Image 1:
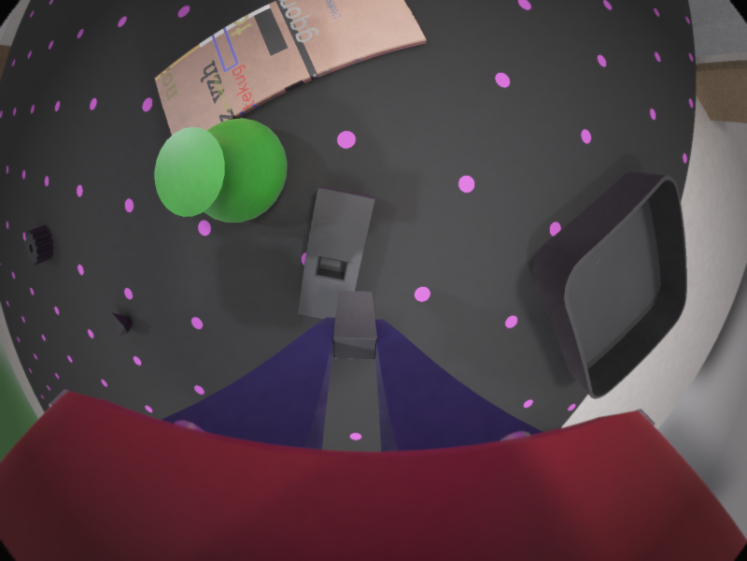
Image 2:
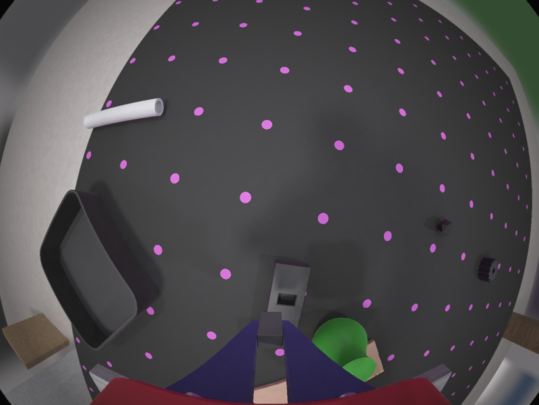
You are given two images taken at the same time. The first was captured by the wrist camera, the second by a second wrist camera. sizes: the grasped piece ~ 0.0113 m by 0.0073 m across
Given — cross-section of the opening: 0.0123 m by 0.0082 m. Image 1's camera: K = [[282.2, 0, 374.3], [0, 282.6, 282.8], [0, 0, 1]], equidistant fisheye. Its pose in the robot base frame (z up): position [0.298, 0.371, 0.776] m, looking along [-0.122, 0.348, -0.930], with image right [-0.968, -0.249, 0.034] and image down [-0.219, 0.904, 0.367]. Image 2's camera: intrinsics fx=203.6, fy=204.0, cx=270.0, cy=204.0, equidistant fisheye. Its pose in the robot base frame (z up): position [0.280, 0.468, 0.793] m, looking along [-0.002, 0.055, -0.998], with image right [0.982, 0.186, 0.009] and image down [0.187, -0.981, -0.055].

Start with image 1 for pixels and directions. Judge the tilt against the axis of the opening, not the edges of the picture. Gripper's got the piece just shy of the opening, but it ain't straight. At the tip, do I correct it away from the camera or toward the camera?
Away
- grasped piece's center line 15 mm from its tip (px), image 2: (270, 329)
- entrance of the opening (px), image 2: (286, 300)
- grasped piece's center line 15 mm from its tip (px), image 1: (354, 323)
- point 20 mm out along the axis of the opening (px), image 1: (325, 286)
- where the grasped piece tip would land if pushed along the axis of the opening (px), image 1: (356, 273)

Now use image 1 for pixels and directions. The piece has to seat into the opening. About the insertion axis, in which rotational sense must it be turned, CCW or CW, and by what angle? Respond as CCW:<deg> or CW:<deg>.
CW:9

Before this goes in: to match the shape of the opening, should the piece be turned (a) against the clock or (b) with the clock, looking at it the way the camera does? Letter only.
b
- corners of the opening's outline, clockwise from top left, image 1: (319, 257), (346, 263), (343, 280), (316, 275)
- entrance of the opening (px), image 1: (331, 269)
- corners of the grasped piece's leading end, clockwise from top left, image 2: (261, 311), (281, 311), (281, 322), (261, 322)
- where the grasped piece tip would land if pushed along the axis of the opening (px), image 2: (270, 298)

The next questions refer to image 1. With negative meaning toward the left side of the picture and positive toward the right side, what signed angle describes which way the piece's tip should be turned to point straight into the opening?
+2°
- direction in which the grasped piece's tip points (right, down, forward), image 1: [-0.06, -0.42, 0.90]
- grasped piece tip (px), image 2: (271, 317)
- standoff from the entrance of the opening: 27.8 mm
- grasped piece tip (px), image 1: (354, 300)
